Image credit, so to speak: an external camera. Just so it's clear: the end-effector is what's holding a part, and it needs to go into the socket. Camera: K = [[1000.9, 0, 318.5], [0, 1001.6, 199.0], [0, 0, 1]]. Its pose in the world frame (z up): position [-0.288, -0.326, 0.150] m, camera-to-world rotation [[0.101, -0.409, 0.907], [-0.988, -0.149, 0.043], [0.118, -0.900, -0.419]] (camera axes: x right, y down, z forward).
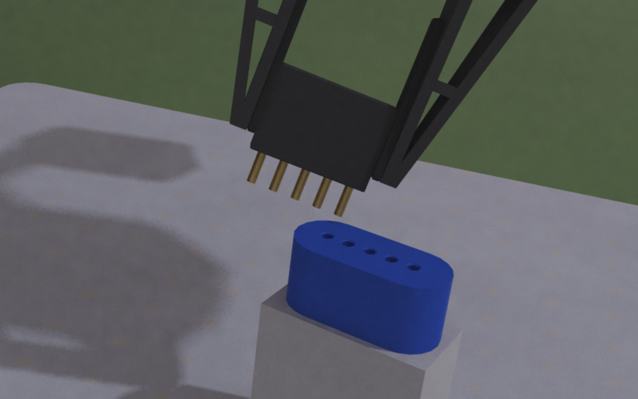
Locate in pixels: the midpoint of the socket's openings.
(369, 250)
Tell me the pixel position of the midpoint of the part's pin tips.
(294, 198)
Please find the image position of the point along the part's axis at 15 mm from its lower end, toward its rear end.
(320, 134)
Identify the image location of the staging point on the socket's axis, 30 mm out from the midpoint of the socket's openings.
(390, 116)
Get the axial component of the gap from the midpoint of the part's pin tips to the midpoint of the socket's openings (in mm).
4.2
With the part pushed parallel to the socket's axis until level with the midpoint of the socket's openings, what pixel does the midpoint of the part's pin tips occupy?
(292, 216)
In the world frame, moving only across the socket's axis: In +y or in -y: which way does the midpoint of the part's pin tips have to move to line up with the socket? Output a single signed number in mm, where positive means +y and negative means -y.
-17.6
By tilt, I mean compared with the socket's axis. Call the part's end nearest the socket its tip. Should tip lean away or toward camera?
away
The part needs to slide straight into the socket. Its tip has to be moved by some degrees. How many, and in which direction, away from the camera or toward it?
15.7 degrees, away from the camera.
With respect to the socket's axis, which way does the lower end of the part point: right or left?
left
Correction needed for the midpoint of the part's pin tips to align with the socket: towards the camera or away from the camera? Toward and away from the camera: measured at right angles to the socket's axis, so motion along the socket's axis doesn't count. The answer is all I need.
towards
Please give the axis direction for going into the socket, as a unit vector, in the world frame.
[0.00, 0.00, -1.00]
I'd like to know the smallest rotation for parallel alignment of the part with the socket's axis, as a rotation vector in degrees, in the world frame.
[-14, -16, 0]
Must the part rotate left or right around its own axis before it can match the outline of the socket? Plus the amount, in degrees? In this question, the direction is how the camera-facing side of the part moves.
29.2° left
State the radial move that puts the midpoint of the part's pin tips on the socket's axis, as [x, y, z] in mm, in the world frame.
[-10.9, -17.6, 0.0]
